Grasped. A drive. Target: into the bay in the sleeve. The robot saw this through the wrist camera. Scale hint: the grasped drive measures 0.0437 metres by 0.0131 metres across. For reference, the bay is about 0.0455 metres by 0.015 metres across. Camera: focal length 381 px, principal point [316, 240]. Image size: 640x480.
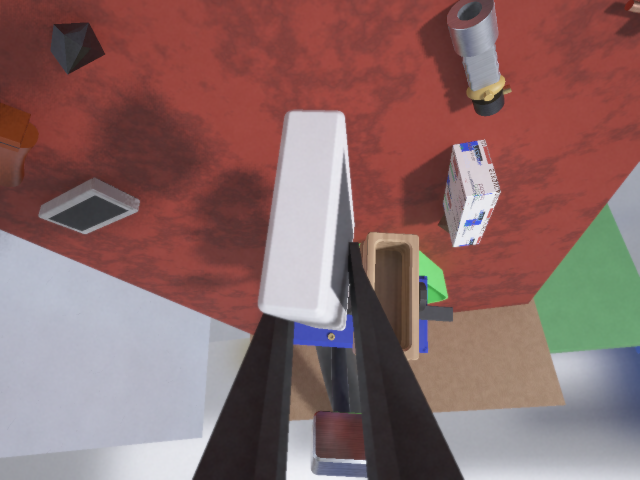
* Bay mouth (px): [392, 293]
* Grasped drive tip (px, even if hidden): [333, 272]
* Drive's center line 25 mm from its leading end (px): [327, 259]
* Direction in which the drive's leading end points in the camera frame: [0.12, 0.26, 0.96]

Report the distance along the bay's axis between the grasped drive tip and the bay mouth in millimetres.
Hard to tell when looking along the axis: about 2 to 20 mm. A side view would help.
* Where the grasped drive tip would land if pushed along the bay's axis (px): [332, 278]

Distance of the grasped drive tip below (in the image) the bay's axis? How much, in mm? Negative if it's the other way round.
-6

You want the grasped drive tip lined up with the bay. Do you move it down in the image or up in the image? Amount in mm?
6 mm down

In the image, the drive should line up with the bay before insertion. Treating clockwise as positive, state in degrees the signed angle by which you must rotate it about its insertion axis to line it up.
-2°

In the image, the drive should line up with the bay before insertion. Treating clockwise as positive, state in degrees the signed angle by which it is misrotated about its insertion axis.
+2°

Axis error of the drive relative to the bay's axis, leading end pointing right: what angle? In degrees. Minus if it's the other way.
+6

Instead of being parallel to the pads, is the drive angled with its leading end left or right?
Right

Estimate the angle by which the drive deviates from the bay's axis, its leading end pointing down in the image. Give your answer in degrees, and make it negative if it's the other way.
0

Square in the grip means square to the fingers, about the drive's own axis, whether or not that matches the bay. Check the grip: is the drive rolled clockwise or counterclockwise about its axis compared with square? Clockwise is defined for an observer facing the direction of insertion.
Clockwise
